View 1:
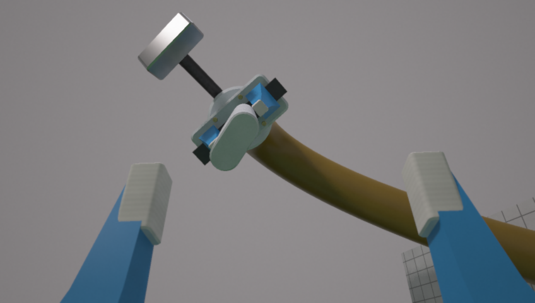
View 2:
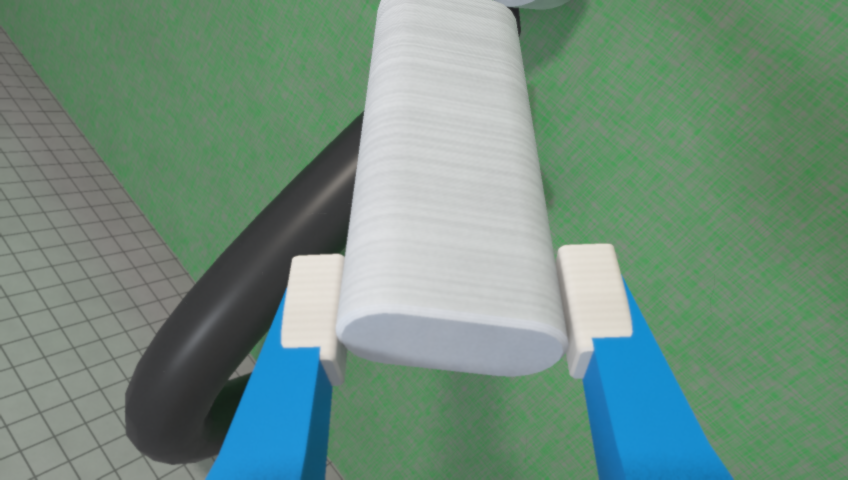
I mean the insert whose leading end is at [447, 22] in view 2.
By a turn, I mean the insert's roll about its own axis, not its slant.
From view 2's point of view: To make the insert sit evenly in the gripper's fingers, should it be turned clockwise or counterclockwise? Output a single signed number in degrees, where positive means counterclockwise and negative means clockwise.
15
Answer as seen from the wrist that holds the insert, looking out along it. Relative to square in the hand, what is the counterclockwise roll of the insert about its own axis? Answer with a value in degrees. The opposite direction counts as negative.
-15
